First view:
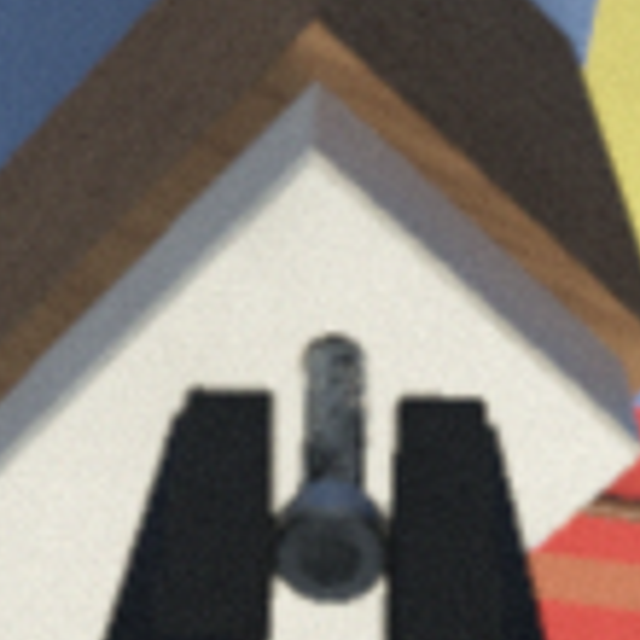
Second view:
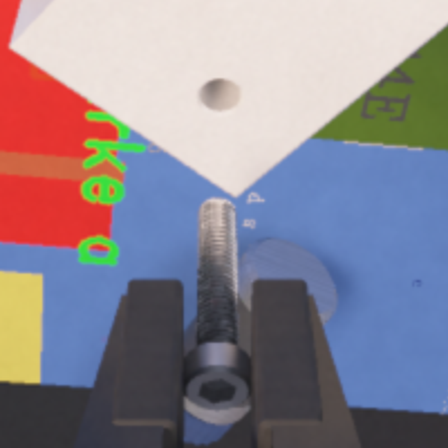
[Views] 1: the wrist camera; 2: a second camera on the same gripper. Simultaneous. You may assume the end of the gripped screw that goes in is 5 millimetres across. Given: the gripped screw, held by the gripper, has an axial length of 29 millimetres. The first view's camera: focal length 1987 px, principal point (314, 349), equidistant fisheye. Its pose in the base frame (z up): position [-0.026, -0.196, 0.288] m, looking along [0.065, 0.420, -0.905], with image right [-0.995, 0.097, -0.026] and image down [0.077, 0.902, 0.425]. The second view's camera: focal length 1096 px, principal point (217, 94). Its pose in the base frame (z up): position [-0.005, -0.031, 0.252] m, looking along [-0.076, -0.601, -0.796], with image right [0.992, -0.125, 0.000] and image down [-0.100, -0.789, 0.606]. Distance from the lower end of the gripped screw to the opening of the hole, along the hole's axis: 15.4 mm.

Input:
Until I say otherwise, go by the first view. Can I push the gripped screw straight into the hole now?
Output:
Not yet. Move the gripped screw 6.9 mm further from the camera. Then push it straight in.
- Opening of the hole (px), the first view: (332, 364)
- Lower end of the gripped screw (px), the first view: (337, 369)
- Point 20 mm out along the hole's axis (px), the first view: (327, 475)
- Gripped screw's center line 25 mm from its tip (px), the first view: (331, 531)
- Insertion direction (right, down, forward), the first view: [0.03, -0.42, 0.91]
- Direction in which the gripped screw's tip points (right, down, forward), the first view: [0.03, -0.42, 0.91]
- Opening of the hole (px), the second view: (220, 97)
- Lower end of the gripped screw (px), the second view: (217, 211)
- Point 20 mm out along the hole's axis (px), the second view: (220, 195)
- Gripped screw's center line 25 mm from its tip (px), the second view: (217, 365)
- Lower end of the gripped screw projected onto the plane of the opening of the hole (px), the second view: (217, 136)
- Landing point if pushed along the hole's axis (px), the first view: (340, 291)
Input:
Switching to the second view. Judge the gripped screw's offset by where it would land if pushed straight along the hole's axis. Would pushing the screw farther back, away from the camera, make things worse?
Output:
Yes
